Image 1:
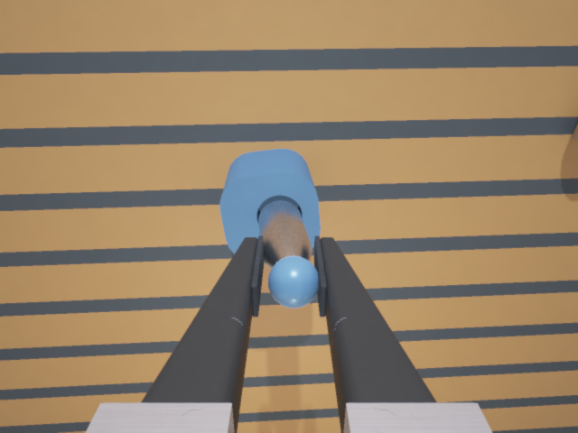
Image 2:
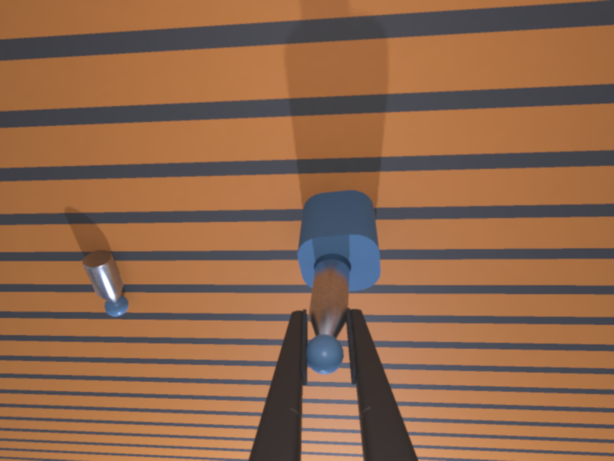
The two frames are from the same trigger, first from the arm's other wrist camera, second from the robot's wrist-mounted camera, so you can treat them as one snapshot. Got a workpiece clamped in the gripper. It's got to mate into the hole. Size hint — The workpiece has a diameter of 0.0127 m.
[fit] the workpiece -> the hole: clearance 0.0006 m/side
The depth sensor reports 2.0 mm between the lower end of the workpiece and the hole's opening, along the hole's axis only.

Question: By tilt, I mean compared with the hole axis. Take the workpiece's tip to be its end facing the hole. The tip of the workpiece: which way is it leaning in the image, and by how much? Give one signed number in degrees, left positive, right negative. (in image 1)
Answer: 3.3°
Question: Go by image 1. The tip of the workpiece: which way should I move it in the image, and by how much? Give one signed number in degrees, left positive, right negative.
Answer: -3.3°
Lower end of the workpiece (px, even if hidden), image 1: (279, 219)
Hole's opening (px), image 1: (279, 216)
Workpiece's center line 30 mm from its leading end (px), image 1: (291, 272)
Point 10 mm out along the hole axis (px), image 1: (280, 231)
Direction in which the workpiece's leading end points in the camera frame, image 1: [-0.11, -0.40, 0.91]
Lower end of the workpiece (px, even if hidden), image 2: (332, 270)
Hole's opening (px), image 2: (332, 267)
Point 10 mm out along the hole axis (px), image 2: (332, 287)
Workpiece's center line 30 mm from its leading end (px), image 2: (325, 341)
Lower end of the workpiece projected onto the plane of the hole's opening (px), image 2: (332, 267)
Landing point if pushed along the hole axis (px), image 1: (279, 216)
